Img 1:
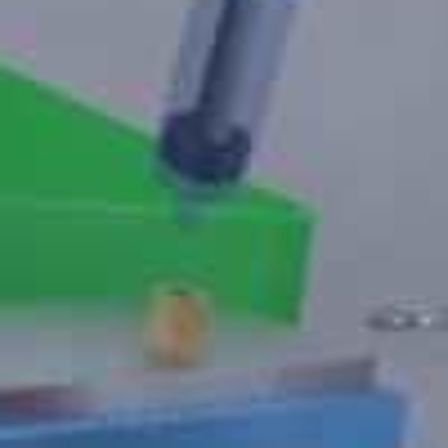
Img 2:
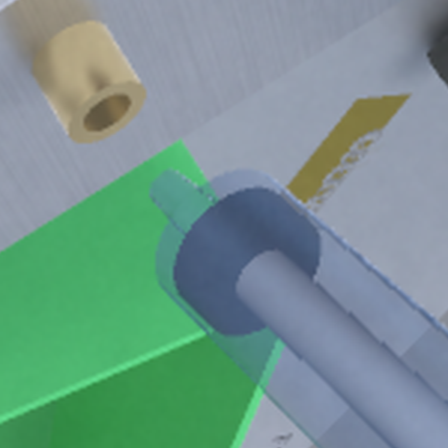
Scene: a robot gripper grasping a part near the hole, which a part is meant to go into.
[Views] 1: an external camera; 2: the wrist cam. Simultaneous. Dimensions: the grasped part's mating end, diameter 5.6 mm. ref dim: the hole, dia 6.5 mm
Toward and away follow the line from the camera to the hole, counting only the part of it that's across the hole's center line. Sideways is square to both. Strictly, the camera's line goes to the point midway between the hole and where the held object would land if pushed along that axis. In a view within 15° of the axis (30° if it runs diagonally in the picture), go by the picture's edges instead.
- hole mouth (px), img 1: [181, 294]
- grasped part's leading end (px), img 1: [182, 228]
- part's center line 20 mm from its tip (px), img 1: [208, 134]
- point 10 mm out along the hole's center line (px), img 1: [188, 240]
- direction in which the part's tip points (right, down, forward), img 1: [-0.23, 0.84, 0.49]
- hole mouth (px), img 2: [107, 113]
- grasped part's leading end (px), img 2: [165, 186]
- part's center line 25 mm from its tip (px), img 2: [287, 301]
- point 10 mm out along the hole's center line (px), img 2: [146, 176]
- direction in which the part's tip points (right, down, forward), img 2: [-0.46, -0.64, 0.62]
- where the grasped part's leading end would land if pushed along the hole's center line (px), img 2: [118, 109]
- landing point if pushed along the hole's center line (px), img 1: [173, 293]
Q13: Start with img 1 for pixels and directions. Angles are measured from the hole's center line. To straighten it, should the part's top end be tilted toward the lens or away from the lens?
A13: Away from the lens, 20 degrees.
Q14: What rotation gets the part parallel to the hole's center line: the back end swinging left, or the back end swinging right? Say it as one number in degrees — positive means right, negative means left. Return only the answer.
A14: -6
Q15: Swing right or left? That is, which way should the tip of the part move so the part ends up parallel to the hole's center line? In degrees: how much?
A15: 6° right
